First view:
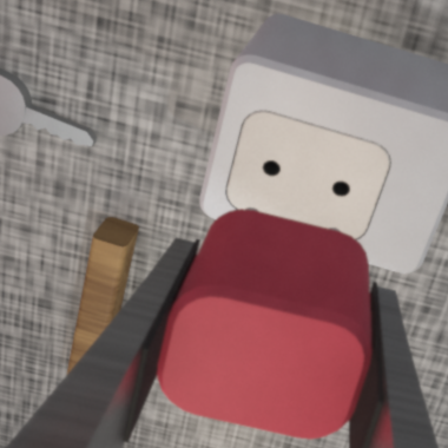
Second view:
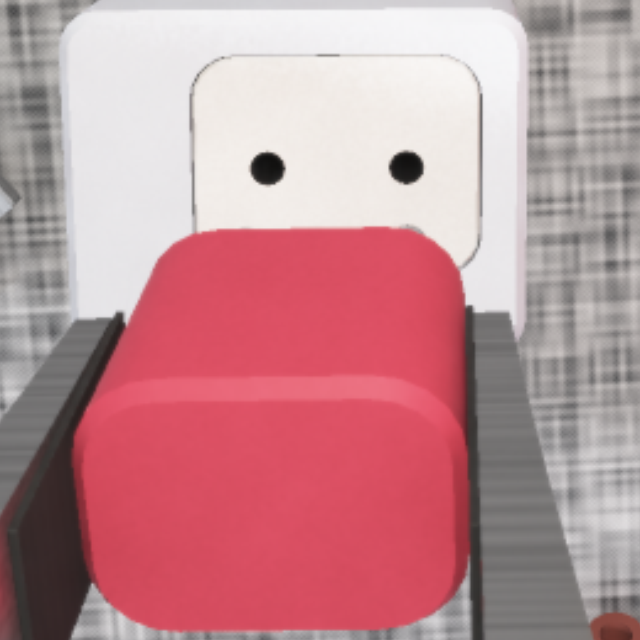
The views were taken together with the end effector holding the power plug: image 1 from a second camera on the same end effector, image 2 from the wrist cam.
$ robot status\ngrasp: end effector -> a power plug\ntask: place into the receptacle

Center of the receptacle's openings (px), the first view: (306, 178)
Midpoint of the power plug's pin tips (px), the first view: (292, 224)
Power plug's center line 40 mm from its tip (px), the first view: (264, 360)
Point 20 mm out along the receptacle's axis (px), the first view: (293, 226)
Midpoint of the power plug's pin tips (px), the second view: (328, 240)
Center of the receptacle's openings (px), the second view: (337, 168)
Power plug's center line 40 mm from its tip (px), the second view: (274, 500)
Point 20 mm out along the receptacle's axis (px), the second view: (325, 230)
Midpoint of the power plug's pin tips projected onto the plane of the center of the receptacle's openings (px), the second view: (339, 174)
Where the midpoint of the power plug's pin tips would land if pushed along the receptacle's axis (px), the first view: (306, 175)
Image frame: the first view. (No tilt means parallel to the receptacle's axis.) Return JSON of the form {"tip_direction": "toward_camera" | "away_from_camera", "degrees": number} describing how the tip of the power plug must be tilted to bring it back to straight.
{"tip_direction": "toward_camera", "degrees": 6}
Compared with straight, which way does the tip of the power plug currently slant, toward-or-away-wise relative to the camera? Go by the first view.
Away from the camera
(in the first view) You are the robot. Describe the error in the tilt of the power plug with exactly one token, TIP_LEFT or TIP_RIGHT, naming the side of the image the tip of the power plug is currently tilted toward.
TIP_LEFT
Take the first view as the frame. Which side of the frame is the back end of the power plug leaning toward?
Right
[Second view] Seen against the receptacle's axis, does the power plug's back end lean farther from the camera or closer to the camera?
Farther
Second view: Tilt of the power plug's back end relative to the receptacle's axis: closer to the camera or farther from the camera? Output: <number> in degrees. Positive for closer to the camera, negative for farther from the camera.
-7
